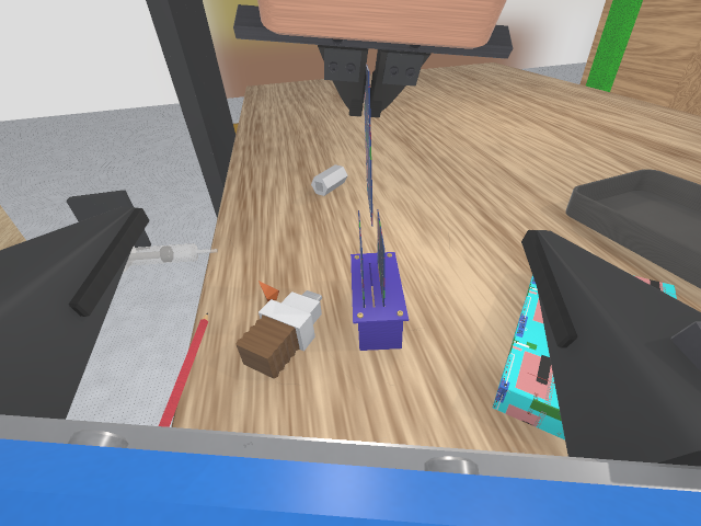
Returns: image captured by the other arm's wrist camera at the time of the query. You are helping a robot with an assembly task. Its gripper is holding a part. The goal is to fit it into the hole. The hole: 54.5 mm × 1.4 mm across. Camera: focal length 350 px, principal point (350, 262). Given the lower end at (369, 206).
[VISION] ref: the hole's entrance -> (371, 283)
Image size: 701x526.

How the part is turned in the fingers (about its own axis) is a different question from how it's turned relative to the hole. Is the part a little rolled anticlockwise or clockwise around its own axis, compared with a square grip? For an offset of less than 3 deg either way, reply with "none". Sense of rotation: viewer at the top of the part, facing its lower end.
none

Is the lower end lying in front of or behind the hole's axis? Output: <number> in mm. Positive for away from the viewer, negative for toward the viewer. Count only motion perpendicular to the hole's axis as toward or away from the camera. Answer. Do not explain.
+0.2

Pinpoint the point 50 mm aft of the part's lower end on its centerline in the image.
(367, 131)

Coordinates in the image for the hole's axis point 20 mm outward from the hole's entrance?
(371, 263)

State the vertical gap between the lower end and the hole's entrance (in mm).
68.8 mm

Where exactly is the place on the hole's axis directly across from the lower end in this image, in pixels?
(369, 206)

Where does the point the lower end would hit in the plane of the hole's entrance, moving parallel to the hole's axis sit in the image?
(371, 283)
